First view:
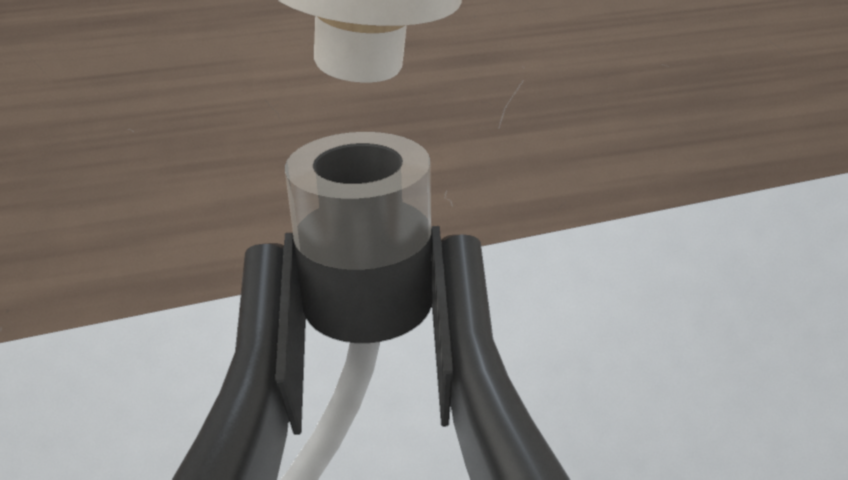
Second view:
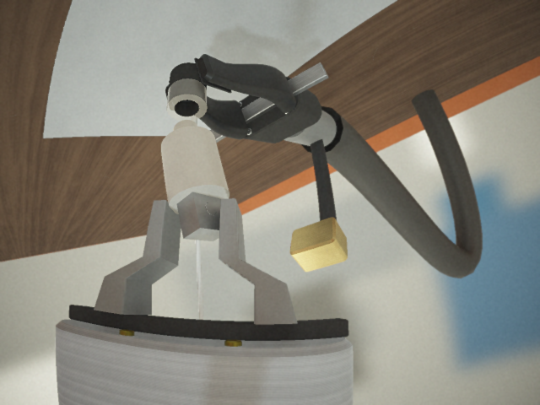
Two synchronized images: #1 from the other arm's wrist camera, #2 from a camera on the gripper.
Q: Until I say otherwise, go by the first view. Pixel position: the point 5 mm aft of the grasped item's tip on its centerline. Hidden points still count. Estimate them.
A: (360, 26)

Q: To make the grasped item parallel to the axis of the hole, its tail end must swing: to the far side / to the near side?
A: far side

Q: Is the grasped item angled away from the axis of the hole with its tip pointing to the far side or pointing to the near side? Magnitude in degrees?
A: 4° to the far side

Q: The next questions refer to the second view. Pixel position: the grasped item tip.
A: (185, 128)

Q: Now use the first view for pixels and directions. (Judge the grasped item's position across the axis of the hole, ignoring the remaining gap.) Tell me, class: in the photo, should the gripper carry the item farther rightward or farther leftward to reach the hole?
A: It should carry it farther leftward.

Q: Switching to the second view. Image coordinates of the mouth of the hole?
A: (186, 108)

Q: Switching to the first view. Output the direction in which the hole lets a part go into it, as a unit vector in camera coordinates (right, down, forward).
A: [0.02, 0.84, 0.54]

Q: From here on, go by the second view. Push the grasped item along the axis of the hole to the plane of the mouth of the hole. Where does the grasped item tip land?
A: (185, 106)

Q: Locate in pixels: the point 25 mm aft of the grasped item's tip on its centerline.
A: (193, 173)

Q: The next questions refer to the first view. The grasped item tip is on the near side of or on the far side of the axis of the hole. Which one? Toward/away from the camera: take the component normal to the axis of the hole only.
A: far side

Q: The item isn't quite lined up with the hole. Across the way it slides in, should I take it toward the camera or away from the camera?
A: toward

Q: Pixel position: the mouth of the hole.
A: (357, 162)

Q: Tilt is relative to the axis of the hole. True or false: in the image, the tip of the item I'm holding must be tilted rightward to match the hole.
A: True

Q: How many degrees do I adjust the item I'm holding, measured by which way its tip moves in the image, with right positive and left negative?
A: 7°

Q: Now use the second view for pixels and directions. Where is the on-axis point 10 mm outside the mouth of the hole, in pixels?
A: (186, 124)

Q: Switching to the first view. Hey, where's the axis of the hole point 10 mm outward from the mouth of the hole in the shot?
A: (352, 93)

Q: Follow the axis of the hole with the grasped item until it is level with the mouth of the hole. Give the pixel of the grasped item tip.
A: (364, 157)

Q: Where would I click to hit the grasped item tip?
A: (358, 63)

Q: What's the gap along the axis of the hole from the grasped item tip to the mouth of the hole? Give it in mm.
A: 13.5 mm

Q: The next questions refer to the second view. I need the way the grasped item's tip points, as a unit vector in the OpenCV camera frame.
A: [-0.30, -0.87, 0.39]
